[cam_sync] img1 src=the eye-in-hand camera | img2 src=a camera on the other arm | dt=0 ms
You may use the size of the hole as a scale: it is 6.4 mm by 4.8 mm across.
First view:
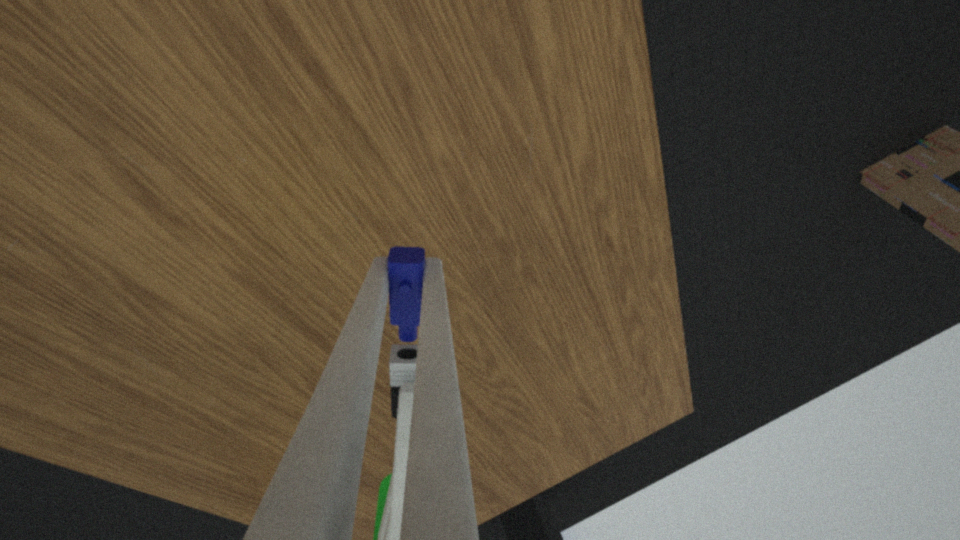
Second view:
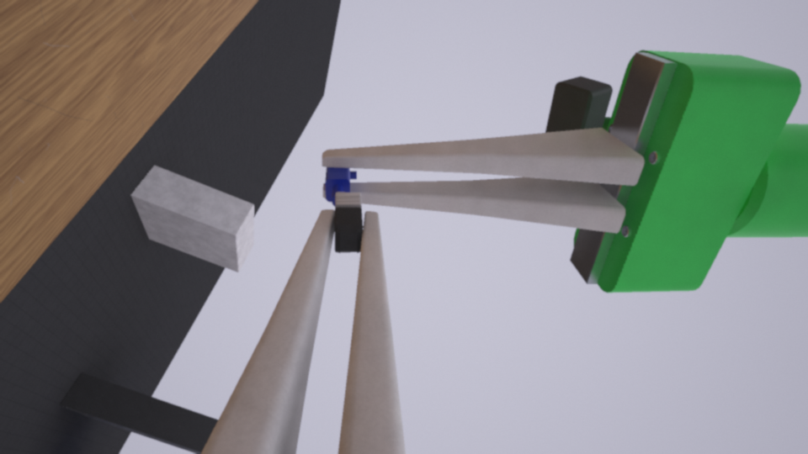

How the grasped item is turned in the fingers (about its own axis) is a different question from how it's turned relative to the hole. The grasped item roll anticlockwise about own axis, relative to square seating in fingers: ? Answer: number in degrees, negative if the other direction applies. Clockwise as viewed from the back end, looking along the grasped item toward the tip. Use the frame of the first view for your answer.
-1

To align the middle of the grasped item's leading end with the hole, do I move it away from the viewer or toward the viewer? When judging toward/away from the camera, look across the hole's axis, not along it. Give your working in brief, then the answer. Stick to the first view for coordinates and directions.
The first view: tip at (408, 338), hole at (407, 353)
The second view: tip at (337, 200), hole at (348, 205)
Let g be the gap along the axis, d the offset away from the first view's camera, and s the offset to the right in the first view
s ≈ 0.1 mm
In the first view it looks 4.8 mm out along the axis: 0.77 g + 0.64 d = 4.8
In the second view it looks -3.9 mm across the axis (right is positive): -1.0 d - 0.09 s = -3.9
Solving: g = 3.0 mm, d = 3.9 mm
Final answer: Toward
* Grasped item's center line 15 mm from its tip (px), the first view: (407, 297)
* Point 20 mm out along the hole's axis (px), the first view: (406, 299)
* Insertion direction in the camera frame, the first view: [-0.05, 0.86, 0.51]
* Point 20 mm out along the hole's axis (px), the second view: (348, 181)
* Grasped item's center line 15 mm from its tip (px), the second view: (338, 182)
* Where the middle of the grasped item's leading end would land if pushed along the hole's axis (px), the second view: (337, 204)
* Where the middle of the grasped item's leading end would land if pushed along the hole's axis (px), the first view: (408, 345)
